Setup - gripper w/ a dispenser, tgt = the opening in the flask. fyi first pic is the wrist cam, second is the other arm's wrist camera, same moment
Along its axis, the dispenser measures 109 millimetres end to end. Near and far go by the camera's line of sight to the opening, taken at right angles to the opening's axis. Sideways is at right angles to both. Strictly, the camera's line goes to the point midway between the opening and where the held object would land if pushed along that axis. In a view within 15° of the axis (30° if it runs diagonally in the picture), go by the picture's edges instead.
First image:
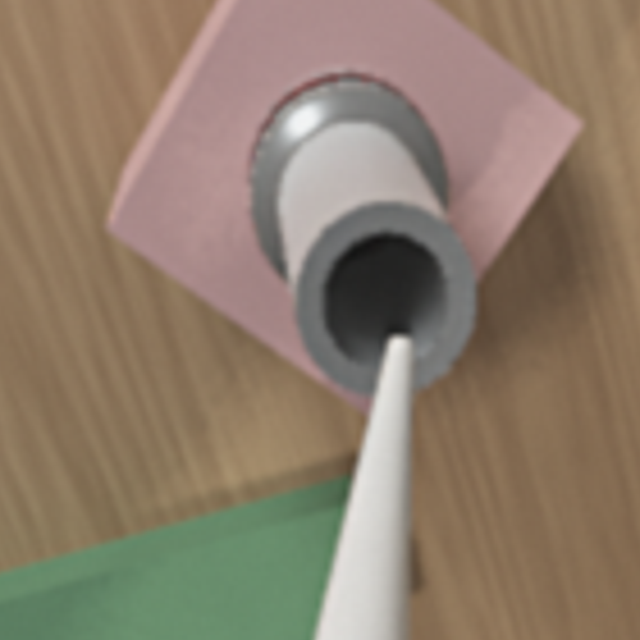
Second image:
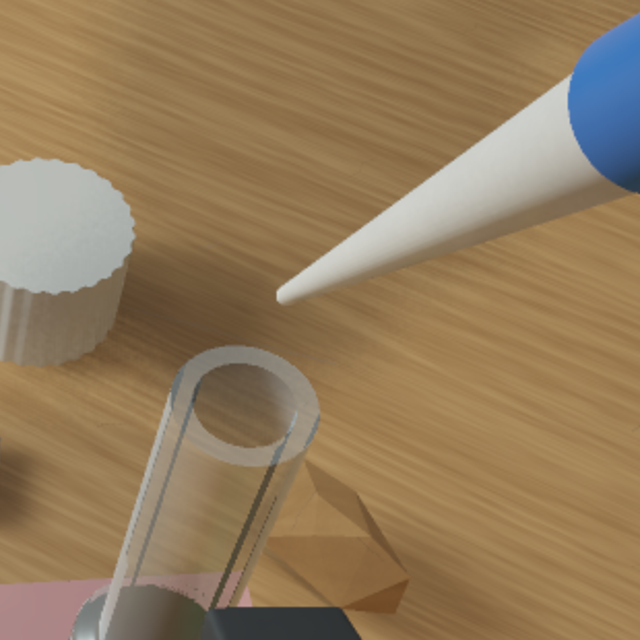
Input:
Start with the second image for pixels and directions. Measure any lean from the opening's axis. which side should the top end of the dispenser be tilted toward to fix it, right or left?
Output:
left
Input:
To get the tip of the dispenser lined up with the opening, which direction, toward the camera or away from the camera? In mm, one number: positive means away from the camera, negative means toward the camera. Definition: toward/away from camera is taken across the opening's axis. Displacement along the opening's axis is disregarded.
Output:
0.0
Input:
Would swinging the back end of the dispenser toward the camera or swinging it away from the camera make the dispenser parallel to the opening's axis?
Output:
away
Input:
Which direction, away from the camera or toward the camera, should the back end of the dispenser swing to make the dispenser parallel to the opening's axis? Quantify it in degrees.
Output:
away, 20°
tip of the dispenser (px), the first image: (401, 348)
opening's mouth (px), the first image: (385, 301)
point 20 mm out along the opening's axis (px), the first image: (402, 353)
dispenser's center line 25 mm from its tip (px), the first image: (371, 579)
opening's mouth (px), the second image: (244, 404)
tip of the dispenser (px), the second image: (285, 296)
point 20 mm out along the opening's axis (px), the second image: (289, 284)
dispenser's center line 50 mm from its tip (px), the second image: (612, 129)
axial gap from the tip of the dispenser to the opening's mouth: 18.3 mm
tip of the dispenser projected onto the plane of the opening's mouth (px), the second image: (244, 404)
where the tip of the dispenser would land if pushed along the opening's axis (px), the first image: (385, 301)
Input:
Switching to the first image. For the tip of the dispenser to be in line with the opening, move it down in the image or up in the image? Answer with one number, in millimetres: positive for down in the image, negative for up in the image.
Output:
0.0
